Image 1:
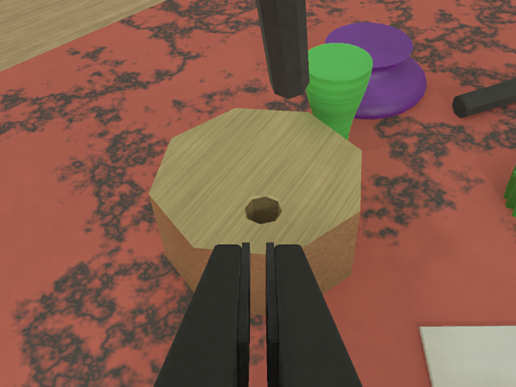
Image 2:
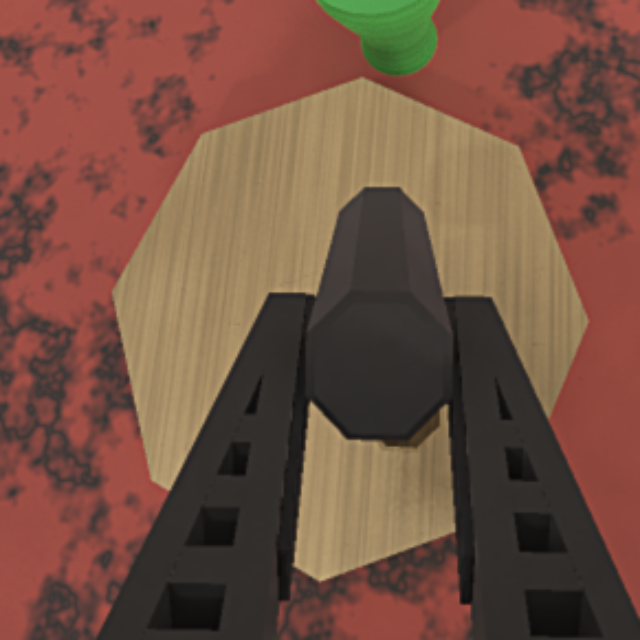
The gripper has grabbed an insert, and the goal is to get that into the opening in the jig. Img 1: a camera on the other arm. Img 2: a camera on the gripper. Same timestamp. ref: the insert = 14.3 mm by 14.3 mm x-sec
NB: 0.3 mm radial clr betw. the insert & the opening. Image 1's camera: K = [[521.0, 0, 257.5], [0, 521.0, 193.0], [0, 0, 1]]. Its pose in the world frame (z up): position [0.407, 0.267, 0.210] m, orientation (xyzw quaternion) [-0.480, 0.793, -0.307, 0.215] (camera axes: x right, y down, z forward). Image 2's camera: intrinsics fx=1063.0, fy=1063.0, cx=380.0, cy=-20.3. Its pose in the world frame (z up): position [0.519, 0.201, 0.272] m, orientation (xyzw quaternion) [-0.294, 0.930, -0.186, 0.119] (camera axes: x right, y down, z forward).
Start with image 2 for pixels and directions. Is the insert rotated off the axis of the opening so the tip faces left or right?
Left

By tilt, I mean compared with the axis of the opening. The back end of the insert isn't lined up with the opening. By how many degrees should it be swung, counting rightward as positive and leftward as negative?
-6°

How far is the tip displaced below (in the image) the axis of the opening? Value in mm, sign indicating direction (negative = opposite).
-25

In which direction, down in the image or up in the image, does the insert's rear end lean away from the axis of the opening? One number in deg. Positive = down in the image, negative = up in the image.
21

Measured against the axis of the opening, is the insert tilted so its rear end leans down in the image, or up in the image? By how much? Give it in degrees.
Down, 21 deg
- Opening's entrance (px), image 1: (263, 208)
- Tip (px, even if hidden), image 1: (289, 83)
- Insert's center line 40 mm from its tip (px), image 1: (281, 12)
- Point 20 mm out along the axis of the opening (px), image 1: (261, 174)
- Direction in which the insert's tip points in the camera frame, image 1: [0.12, 0.37, 0.92]
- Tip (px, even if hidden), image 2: (381, 229)
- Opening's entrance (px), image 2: (402, 406)
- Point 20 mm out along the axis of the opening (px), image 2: (392, 400)
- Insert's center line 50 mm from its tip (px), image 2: (380, 301)
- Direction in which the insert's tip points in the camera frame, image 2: [0.00, 0.06, 1.00]
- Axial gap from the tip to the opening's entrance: 47 mm
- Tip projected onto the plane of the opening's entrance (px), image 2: (406, 275)
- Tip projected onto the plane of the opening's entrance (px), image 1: (289, 171)
